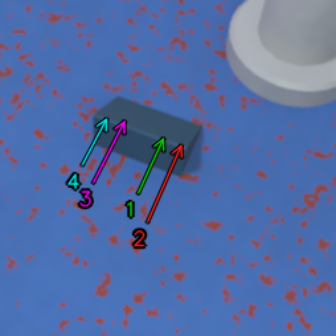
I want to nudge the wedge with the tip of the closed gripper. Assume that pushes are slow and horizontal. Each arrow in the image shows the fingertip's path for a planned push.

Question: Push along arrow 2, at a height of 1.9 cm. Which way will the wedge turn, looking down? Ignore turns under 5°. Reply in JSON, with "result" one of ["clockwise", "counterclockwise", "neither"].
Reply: {"result": "counterclockwise"}
